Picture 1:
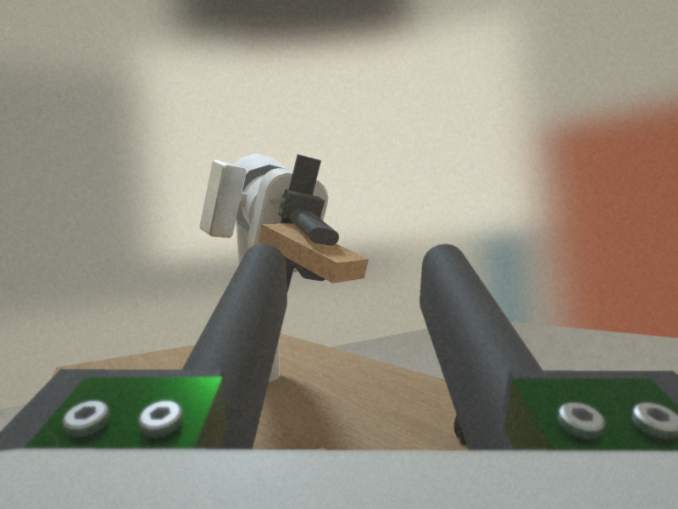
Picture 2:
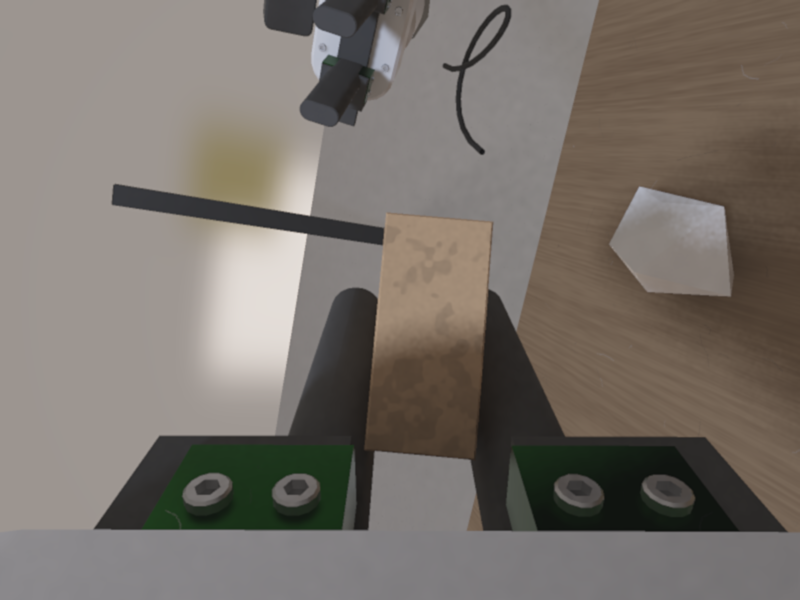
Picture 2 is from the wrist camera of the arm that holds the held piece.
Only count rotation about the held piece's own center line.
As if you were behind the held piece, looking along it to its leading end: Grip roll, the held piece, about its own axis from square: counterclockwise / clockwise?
Clockwise

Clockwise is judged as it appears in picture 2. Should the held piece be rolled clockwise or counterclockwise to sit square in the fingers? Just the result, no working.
Counterclockwise

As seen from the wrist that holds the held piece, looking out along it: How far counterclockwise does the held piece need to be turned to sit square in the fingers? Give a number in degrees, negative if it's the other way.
5
